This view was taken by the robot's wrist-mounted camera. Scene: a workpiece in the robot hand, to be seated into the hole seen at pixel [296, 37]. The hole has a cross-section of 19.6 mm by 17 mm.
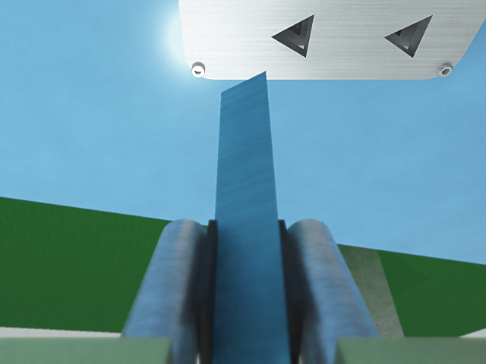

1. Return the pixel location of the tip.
[250, 92]
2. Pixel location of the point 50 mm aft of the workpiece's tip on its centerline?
[253, 215]
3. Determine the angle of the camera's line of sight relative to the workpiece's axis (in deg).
37.6°
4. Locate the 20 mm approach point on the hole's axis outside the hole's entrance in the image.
[303, 63]
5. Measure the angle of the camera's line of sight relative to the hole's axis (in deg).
30.0°
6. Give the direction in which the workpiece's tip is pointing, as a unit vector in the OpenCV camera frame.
[0.00, -0.80, 0.61]
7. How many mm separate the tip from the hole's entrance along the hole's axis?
42.5 mm
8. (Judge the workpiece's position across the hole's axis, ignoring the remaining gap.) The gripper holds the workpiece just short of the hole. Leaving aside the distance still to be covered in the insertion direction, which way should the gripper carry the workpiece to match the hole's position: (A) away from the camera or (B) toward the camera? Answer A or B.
A
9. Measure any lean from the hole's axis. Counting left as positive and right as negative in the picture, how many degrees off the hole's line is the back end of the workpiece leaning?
1.8°
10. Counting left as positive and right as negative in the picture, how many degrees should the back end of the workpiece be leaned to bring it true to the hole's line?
-1.8°
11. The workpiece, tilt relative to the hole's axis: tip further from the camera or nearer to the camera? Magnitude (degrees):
Nearer, 0.6°
